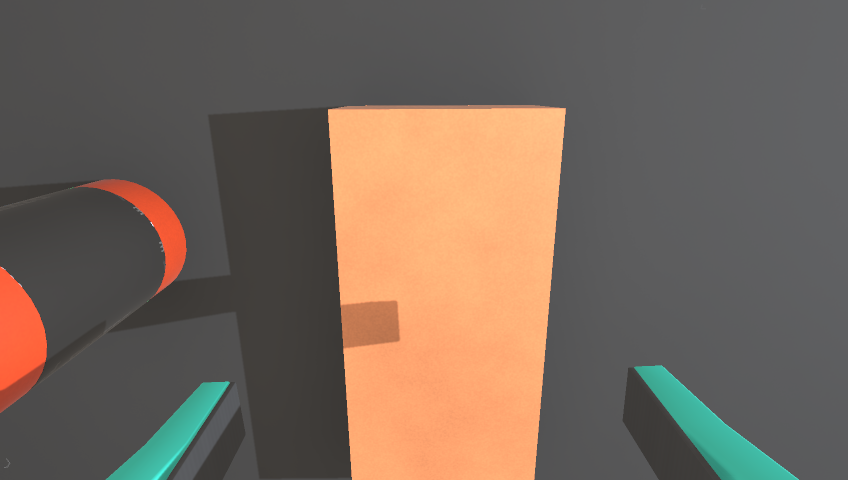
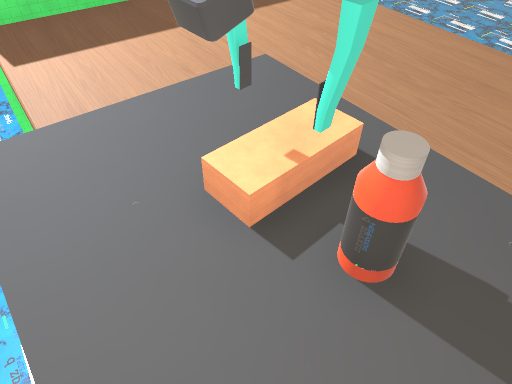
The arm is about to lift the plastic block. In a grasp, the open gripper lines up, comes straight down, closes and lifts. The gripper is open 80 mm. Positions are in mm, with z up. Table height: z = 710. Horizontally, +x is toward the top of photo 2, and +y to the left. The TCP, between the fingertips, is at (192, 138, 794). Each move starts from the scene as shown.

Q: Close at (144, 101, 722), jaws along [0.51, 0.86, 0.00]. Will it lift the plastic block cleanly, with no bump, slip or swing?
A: No.

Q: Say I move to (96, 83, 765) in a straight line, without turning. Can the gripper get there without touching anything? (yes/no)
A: no

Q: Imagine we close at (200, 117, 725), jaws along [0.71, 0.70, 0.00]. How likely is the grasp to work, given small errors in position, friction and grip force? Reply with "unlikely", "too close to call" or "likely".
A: unlikely

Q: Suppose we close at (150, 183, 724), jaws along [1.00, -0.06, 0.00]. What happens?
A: A finger hits the plastic block on the way in.

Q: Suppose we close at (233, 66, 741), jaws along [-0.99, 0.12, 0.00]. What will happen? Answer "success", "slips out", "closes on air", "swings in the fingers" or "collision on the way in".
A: slips out

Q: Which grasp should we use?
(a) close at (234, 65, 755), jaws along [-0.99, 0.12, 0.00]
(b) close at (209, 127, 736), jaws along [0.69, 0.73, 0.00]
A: (b)

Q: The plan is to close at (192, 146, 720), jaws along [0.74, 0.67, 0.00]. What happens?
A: It's held firmly, and lifts cleanly.

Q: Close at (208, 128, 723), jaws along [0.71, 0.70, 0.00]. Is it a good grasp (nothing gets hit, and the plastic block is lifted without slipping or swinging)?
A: Yes.

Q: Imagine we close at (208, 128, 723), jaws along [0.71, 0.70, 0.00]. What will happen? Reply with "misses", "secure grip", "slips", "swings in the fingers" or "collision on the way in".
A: secure grip

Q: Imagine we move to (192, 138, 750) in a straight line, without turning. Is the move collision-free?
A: Yes
